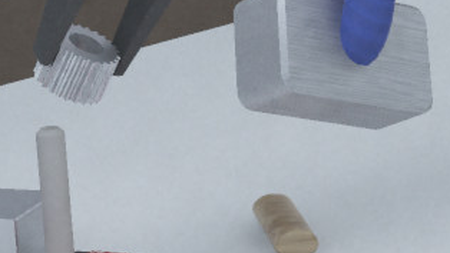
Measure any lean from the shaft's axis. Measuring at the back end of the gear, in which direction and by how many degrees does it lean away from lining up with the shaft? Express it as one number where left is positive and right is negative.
-25.8°
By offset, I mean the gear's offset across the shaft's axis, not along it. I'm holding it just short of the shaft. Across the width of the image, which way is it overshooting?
To the right.
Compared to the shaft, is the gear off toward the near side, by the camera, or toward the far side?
Toward the far side, 5.8 mm.
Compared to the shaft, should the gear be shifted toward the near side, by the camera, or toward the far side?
Toward the near side, 5.8 mm.
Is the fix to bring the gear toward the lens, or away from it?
Toward the lens, 5.8 mm.
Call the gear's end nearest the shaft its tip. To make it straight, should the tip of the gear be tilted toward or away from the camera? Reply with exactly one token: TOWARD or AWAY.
TOWARD
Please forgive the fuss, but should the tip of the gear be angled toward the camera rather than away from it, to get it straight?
Yes
